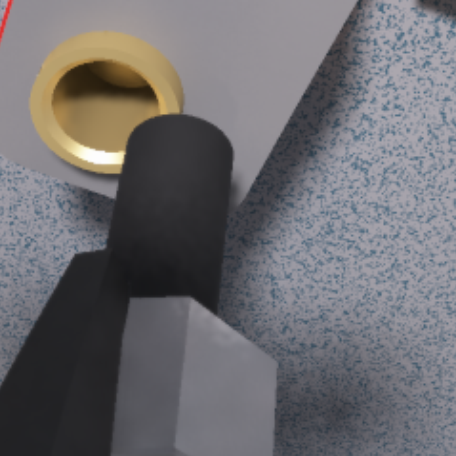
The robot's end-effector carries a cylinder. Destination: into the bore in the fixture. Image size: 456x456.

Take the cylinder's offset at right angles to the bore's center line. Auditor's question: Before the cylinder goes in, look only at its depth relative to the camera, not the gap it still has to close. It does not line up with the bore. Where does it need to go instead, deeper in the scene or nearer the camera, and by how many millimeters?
Deeper in the scene, 7.6 mm
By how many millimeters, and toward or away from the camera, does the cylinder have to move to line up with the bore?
7.6 mm away from the camera.
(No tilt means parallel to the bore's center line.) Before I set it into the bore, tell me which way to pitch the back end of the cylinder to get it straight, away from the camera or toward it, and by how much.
Toward the camera by 8°
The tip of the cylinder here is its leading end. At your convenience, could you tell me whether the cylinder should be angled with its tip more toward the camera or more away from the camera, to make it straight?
Away
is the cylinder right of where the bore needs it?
yes
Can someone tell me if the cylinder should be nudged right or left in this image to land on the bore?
It should be nudged left.
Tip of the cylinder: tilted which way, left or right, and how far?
3° to the left
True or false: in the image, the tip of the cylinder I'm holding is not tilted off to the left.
False
